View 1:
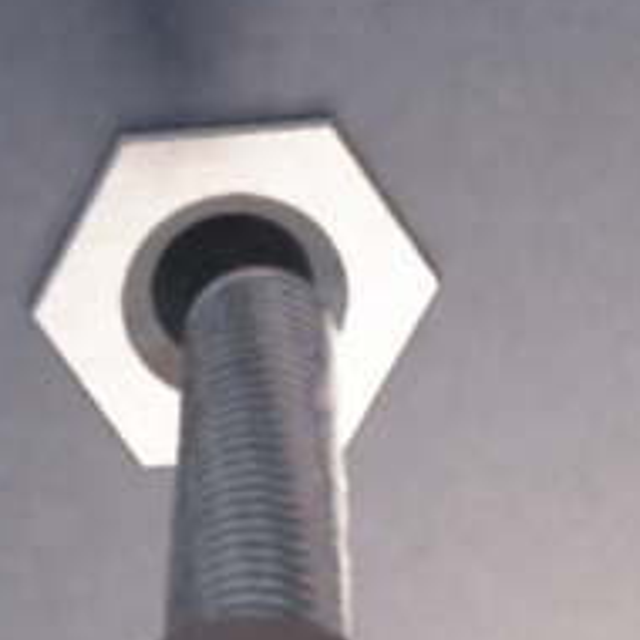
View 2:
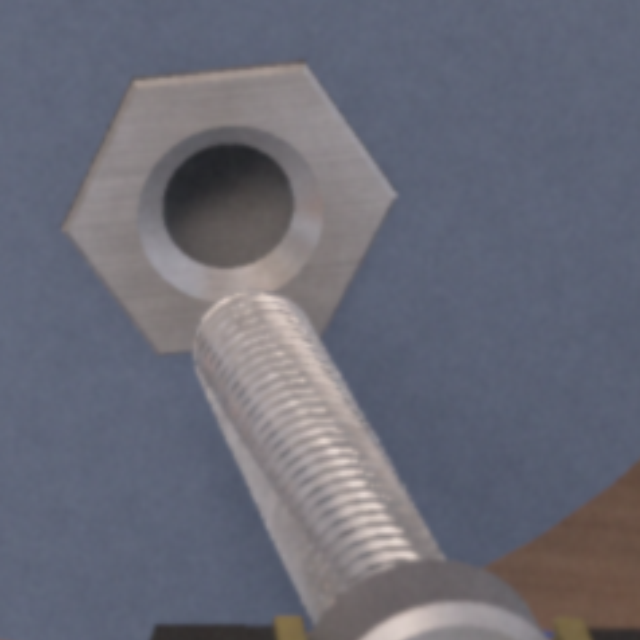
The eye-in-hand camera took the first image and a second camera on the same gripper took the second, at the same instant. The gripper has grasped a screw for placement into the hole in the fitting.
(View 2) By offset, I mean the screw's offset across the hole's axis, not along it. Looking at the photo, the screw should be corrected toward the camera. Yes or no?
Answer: Yes
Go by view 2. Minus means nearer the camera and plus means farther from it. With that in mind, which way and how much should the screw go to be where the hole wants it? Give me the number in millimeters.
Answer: -4 mm
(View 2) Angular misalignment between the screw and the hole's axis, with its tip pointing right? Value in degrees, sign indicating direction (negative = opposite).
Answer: -6
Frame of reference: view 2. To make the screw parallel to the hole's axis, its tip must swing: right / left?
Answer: Right
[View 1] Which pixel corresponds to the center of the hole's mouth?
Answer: [235, 300]
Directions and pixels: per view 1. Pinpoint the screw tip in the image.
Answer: [260, 335]
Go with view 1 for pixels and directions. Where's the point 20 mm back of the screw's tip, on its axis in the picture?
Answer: [258, 499]
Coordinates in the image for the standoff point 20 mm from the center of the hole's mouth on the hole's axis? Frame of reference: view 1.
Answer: [270, 447]
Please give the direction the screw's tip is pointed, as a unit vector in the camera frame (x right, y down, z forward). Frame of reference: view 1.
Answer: [0.13, -0.41, 0.90]
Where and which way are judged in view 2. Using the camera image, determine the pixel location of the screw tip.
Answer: [250, 343]
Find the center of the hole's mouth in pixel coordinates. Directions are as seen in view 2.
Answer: [230, 215]
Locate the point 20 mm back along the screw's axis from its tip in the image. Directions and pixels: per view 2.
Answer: [317, 472]
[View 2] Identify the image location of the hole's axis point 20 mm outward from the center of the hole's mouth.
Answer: [258, 322]
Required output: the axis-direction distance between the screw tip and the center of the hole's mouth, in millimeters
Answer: 14
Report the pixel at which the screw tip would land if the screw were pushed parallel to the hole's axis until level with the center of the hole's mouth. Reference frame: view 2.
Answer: [231, 266]
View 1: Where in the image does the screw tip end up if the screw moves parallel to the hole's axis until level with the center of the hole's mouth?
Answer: [235, 237]
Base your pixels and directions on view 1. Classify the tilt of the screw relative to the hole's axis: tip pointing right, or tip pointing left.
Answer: Right
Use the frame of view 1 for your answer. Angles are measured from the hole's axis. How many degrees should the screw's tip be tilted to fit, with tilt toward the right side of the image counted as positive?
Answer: -6°
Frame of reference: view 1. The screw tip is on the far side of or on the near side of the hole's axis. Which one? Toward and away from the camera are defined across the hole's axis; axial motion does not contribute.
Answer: Near side
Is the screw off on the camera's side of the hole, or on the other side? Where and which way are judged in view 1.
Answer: the camera's side
